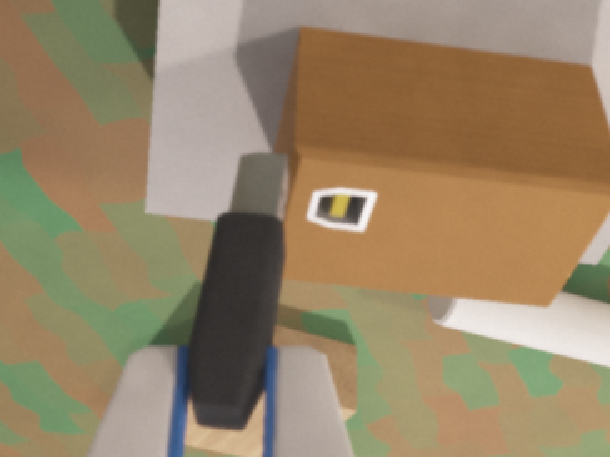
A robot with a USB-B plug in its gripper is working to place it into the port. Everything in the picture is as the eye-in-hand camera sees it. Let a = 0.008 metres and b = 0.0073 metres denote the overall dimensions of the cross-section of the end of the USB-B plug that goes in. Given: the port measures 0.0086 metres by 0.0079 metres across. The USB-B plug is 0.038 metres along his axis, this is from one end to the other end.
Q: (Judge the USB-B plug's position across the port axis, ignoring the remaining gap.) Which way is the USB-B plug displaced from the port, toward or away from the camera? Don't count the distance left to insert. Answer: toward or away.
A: toward
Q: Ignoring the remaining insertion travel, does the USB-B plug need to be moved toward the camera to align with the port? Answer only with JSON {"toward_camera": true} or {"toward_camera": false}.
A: {"toward_camera": false}
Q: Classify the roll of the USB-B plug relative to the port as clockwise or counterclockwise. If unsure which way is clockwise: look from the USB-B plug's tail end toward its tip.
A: counterclockwise
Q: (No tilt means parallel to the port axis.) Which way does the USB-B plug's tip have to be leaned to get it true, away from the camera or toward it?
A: Away
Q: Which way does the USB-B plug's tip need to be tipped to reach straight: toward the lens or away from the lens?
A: Away from the lens, by 2.7°.
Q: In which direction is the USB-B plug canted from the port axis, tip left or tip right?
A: right
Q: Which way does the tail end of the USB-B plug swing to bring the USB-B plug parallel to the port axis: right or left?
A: right
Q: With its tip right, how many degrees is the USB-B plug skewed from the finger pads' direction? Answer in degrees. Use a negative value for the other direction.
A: 6.1
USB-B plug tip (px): (264, 166)
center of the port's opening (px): (340, 208)
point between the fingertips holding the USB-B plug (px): (229, 353)
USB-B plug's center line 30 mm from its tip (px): (230, 354)
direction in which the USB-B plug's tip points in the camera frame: [0.11, -0.68, 0.72]
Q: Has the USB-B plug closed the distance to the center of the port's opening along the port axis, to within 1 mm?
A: yes
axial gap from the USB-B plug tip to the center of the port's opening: 0.6 mm
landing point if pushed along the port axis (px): (265, 163)
